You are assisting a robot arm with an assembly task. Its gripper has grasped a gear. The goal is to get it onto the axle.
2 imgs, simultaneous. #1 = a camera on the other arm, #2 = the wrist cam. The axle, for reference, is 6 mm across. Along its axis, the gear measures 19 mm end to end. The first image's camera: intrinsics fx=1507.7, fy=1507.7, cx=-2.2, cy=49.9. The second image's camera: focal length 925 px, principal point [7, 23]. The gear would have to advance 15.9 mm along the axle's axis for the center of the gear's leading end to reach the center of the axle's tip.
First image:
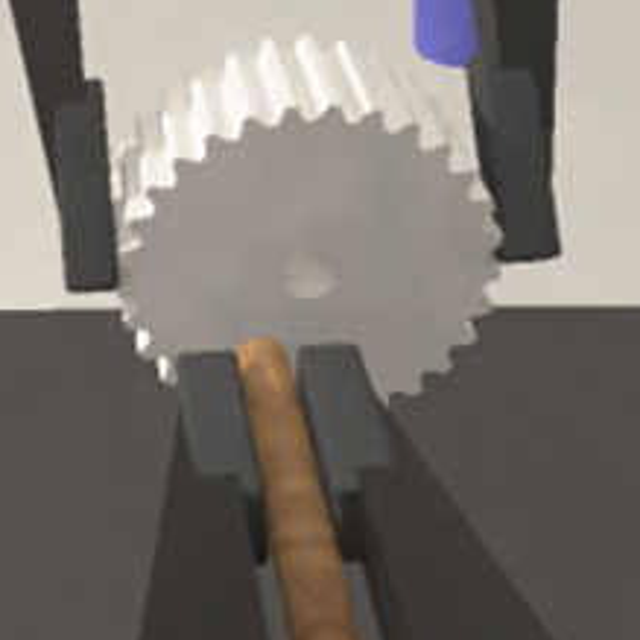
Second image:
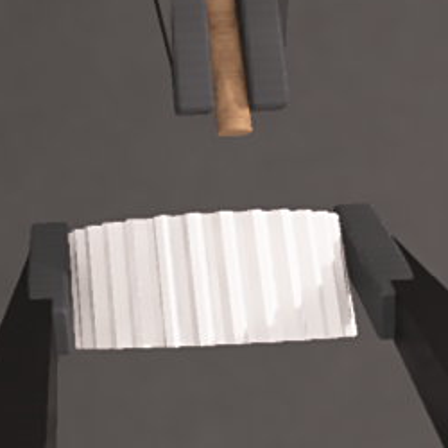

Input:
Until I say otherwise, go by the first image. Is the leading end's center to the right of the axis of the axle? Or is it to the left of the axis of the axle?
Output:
Right
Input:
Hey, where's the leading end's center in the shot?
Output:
[308, 274]
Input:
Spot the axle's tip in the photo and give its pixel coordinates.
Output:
[260, 359]
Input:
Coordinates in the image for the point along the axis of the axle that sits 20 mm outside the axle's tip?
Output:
[237, 259]
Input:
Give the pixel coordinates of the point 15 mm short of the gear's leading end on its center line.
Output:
[288, 209]
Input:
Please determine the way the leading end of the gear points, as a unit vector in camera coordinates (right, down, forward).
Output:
[-0.02, 0.42, -0.91]
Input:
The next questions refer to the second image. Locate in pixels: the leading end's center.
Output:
[199, 226]
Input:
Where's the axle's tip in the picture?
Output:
[234, 133]
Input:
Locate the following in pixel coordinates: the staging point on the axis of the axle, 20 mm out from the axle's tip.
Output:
[249, 248]
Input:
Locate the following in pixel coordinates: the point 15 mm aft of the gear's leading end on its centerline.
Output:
[209, 317]
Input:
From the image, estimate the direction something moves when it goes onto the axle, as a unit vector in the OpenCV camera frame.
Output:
[-0.05, -0.95, 0.31]
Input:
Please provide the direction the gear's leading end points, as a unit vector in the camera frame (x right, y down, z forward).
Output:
[-0.05, -0.95, 0.31]
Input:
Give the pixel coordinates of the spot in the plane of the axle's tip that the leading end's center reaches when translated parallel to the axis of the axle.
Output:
[189, 136]
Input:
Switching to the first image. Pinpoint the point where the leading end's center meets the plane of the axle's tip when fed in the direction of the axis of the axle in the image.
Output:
[332, 355]
